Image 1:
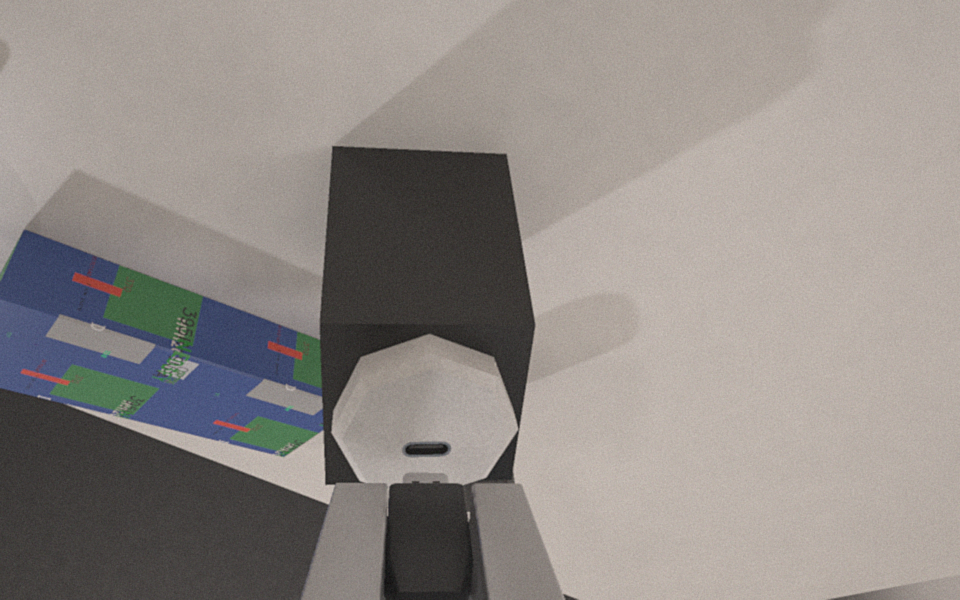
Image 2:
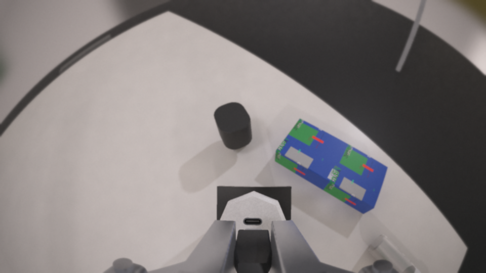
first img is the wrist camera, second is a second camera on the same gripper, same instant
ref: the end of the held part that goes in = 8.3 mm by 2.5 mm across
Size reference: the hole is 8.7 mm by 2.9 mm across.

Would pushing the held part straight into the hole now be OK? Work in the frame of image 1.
No. Tilt the held part's back end 10° away from the viewer, pivoting on its tip. Shift the held part 0.7 mm to the right and 2.2 mm away from the viewer. Then slide it straight in.

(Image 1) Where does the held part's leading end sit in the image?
(425, 477)

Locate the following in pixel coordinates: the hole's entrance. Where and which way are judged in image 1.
(426, 449)

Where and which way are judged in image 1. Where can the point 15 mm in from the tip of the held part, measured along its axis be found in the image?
(427, 532)

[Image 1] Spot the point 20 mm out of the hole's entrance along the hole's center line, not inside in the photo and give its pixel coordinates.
(434, 529)

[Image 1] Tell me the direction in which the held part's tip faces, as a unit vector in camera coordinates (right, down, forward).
[-0.08, -0.34, 0.94]

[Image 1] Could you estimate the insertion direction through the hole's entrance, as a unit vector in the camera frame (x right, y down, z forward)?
[-0.12, -0.50, 0.86]

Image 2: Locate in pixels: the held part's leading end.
(253, 230)

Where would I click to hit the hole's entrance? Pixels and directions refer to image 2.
(252, 221)

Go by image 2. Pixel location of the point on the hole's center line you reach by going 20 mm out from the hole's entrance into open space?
(249, 232)

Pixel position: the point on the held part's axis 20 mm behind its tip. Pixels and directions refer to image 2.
(253, 253)

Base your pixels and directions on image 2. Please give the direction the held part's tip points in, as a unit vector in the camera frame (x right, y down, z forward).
[0.06, 0.03, 1.00]

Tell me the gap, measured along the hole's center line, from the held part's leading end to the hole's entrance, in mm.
9.8

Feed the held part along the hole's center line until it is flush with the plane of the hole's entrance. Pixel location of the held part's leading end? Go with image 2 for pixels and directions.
(254, 225)

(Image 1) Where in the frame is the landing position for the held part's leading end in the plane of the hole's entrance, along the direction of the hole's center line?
(422, 441)

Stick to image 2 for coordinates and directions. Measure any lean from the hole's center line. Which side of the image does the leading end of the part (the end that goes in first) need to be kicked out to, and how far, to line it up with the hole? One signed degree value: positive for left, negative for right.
-3°
